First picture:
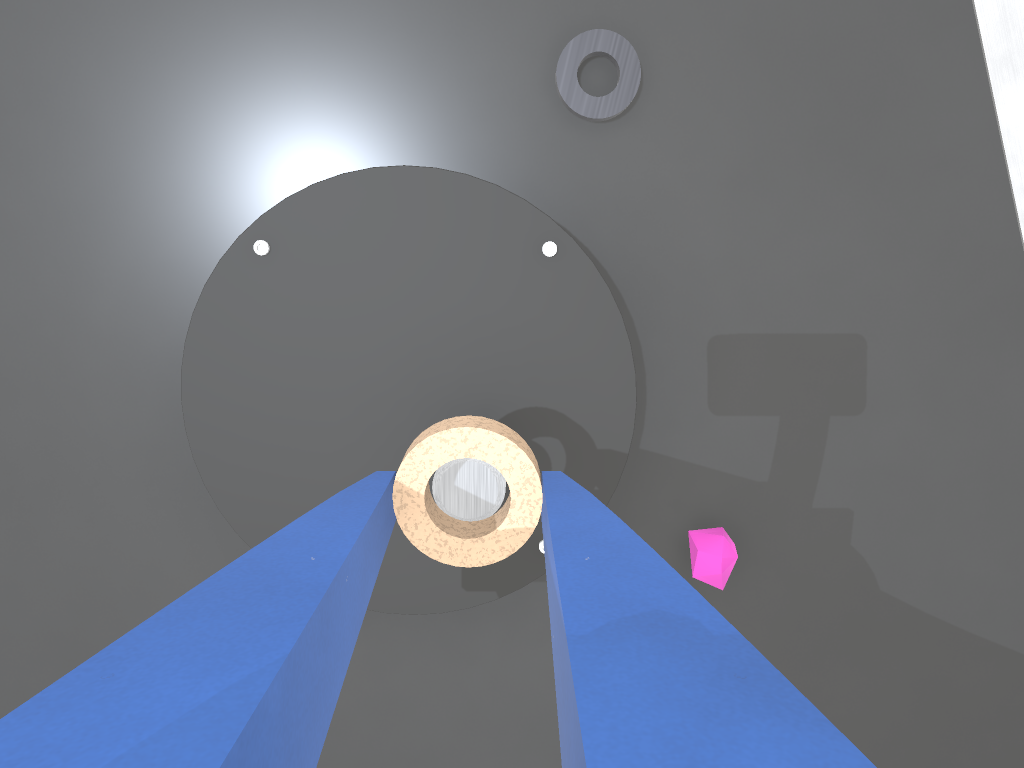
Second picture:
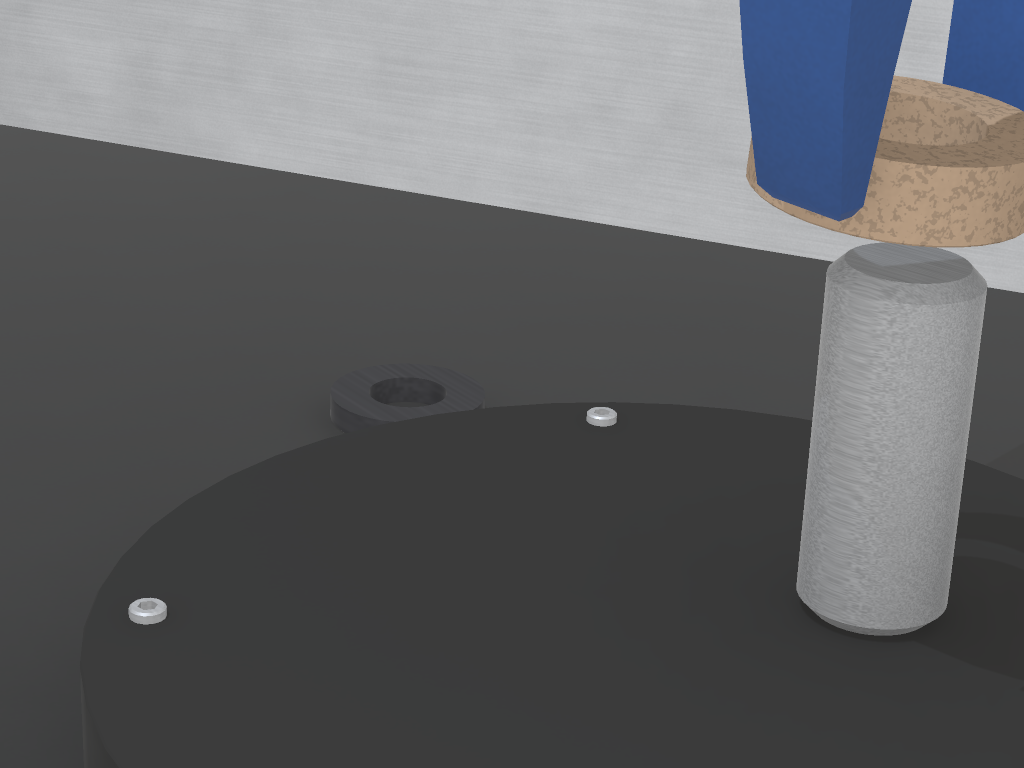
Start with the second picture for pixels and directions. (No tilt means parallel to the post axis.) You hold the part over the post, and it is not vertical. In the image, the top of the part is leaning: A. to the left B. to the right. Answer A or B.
B
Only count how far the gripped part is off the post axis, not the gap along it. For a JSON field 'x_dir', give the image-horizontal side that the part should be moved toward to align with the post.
right
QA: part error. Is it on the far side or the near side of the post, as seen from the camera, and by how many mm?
Far side, 2.9 mm
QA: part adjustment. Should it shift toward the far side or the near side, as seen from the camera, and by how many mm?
Near side, 2.9 mm
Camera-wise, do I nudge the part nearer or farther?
nearer
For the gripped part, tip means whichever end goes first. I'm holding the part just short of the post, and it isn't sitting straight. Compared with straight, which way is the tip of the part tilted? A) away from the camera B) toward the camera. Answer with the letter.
A
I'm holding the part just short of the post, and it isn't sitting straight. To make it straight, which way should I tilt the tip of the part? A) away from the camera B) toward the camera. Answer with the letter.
B
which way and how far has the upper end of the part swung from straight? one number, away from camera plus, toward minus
-2.0°
